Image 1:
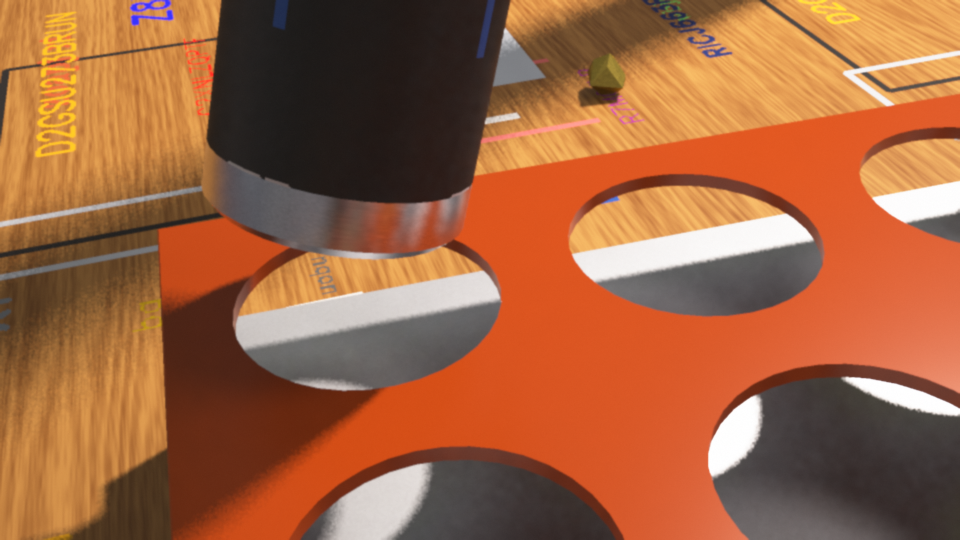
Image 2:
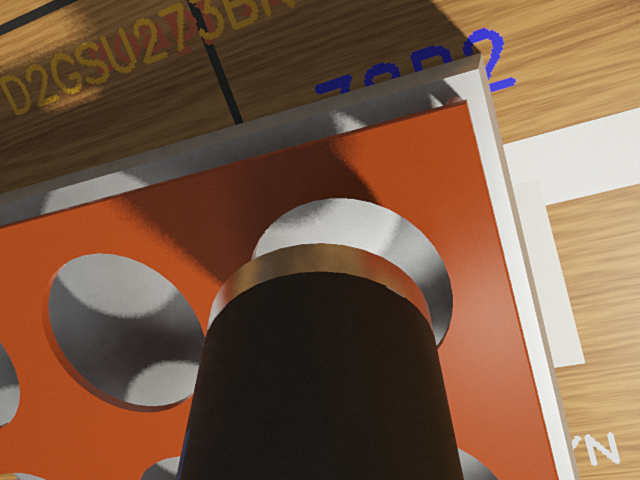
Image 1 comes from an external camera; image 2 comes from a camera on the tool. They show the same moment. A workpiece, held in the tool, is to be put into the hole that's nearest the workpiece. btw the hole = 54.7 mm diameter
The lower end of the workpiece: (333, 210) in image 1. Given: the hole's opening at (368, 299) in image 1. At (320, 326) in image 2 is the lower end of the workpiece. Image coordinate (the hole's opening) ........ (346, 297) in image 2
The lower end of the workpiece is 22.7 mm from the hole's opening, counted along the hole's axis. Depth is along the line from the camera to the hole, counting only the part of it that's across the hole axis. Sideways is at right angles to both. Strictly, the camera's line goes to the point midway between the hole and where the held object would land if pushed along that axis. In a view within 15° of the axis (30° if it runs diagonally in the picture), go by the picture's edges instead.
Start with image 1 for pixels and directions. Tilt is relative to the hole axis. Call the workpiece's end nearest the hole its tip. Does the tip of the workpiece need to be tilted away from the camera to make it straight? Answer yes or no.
yes
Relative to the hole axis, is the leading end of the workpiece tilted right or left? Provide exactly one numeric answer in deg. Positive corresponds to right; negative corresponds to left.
-15.4
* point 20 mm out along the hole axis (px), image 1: (358, 217)
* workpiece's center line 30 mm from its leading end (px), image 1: (358, 56)
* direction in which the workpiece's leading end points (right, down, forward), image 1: [-0.20, 0.91, 0.37]
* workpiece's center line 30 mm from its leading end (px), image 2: (320, 435)
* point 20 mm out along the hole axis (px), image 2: (328, 336)
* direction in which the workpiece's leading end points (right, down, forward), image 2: [0.00, -0.58, 0.81]
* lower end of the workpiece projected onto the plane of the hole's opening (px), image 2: (341, 282)
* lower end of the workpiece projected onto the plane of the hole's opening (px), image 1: (346, 303)
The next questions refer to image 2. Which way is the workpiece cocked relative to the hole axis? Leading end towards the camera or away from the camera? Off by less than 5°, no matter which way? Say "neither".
towards
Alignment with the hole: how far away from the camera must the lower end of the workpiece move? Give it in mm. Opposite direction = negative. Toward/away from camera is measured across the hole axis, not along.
3
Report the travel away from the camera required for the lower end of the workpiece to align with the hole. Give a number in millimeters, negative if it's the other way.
3
